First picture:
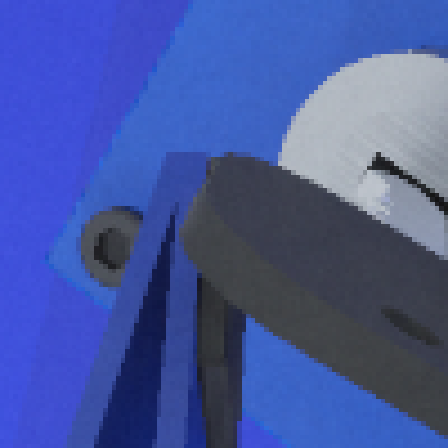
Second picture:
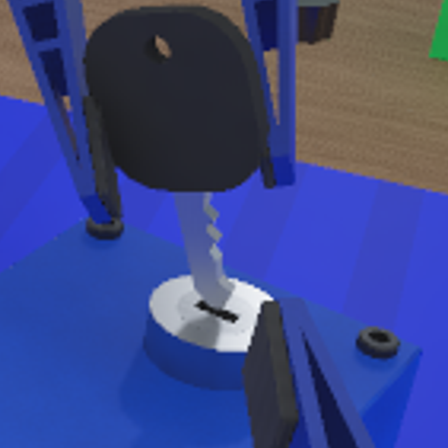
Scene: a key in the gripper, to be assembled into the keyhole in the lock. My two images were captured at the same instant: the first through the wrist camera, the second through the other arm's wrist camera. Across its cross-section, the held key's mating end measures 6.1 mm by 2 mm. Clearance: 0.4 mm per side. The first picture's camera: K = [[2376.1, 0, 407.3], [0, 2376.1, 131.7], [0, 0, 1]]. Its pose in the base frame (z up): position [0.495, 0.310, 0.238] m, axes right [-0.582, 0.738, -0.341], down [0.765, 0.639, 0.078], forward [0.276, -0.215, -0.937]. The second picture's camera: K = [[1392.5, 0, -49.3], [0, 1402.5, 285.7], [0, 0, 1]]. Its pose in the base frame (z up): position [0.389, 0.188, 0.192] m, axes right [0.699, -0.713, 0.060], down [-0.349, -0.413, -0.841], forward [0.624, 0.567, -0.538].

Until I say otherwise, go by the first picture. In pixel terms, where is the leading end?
[399, 193]
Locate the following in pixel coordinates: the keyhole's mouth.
[406, 193]
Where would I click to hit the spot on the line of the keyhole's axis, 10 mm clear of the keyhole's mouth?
[355, 208]
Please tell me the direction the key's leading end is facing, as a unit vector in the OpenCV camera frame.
[0.00, -0.18, 0.98]
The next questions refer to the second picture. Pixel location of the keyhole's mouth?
[217, 311]
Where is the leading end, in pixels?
[219, 304]
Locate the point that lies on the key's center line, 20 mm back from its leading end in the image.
[192, 182]
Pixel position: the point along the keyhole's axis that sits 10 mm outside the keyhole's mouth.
[228, 254]
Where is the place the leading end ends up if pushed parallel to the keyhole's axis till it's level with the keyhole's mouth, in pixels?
[217, 311]
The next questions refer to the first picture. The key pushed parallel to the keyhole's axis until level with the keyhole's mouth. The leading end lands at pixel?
[405, 192]
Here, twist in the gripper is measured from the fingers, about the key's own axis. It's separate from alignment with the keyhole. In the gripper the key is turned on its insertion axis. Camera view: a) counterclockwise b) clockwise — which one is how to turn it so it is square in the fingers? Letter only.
a
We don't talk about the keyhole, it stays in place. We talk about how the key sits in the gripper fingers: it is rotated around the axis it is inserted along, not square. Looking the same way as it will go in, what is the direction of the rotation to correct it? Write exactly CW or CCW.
CCW
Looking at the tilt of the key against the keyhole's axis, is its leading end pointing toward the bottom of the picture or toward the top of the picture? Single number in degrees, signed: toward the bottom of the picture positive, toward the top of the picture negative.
-12
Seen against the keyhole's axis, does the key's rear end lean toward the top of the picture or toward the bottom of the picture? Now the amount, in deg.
down, 12°
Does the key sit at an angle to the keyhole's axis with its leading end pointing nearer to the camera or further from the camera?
further
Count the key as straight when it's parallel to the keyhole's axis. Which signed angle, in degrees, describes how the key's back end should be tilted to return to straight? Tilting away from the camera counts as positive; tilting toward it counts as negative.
+17°
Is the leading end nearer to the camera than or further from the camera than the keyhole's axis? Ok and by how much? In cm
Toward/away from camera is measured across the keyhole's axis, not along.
0.0 cm
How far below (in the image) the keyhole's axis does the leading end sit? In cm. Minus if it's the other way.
0.0
